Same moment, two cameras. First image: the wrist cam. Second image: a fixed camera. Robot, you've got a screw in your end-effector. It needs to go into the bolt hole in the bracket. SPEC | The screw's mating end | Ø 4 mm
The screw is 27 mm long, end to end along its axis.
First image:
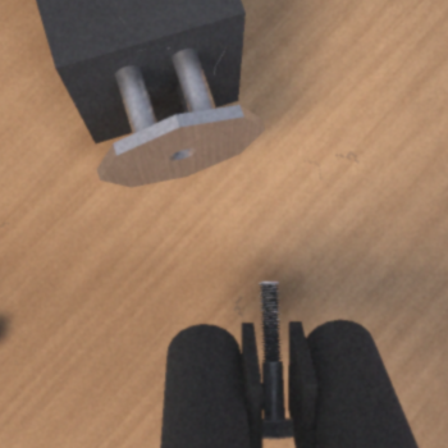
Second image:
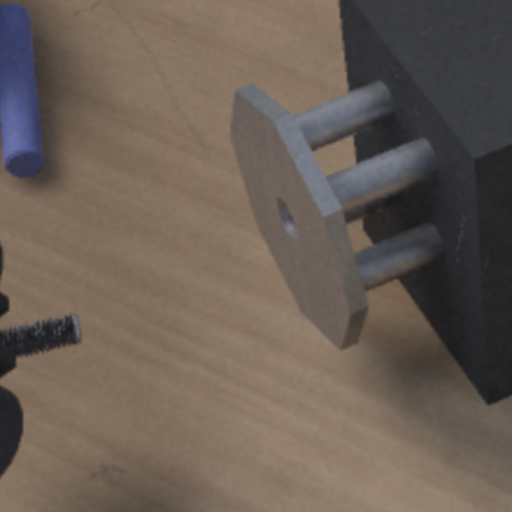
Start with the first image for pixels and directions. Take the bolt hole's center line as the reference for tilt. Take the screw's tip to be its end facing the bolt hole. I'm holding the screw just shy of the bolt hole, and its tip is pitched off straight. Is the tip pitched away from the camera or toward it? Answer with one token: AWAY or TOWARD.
TOWARD
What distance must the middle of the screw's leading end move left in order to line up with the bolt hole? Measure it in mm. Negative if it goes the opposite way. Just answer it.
+8.0
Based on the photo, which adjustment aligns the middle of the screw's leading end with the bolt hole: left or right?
Left
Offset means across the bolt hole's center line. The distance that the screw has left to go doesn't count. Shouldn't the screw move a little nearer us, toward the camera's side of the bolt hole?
No
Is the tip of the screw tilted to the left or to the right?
The tip is tilted to the right.
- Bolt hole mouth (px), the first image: [182, 154]
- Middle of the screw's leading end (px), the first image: [268, 282]
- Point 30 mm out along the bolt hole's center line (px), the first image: [229, 300]
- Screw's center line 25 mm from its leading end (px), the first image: [274, 424]
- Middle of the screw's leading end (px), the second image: [79, 327]
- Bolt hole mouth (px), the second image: [287, 218]
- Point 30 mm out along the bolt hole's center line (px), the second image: [56, 313]
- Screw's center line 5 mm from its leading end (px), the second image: [35, 337]
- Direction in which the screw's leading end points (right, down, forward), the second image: [0.97, -0.22, 0.10]
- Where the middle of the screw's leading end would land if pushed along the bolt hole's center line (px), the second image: [310, 231]
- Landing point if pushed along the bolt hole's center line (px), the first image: [219, 135]
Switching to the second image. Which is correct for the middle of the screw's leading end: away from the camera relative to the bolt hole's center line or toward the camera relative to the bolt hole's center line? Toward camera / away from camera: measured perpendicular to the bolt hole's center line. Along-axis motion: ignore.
Toward
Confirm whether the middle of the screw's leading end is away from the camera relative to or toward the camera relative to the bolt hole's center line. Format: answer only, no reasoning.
Toward
